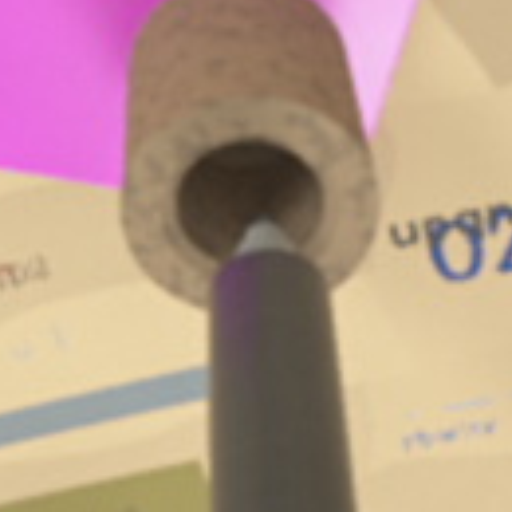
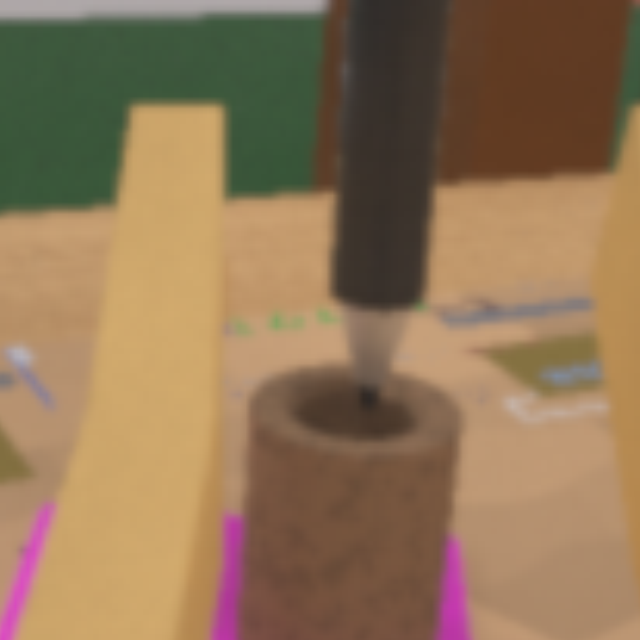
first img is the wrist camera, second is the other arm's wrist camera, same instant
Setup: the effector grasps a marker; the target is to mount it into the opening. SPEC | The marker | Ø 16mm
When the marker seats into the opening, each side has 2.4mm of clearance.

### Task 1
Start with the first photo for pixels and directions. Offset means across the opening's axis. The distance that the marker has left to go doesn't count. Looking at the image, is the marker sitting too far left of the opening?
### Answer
No
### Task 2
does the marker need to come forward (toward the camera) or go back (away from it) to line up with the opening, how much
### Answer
forward, 1.2 mm
